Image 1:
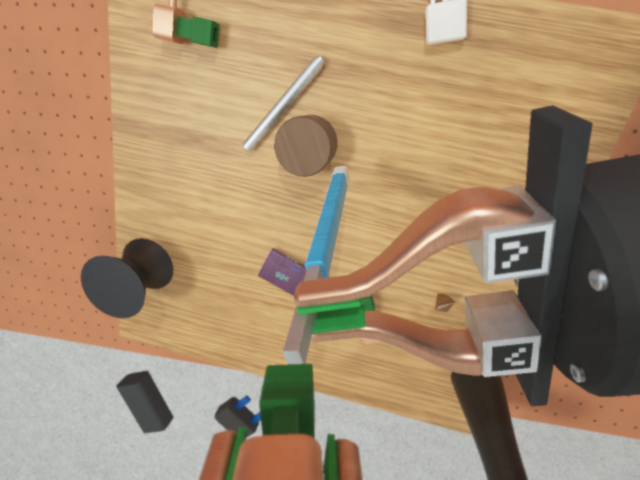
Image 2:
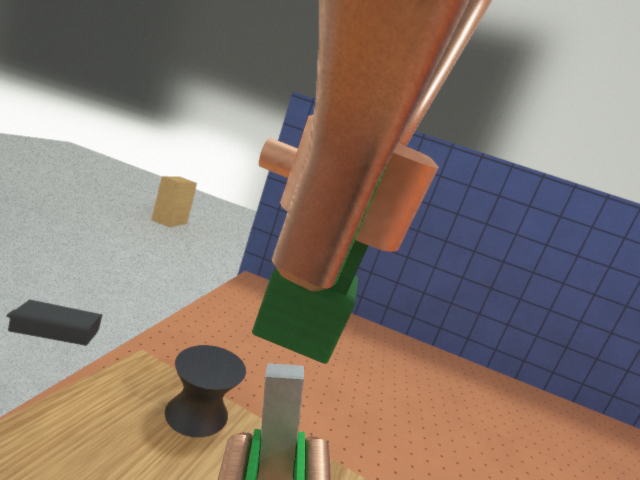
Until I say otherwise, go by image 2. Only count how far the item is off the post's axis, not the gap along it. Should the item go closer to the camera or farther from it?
Farther
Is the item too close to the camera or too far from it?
Too close
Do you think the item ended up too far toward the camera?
Yes
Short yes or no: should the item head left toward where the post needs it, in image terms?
Yes
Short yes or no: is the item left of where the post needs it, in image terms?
No
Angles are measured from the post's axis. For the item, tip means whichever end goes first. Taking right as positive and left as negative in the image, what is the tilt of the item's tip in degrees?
-13°
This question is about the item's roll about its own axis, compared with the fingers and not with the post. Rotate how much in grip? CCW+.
-8°
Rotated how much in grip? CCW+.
+8°
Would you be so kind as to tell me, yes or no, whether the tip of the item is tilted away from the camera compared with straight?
Yes
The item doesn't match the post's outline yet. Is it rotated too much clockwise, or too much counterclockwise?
It's rotated too much clockwise.
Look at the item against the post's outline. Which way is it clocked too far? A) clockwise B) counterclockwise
A
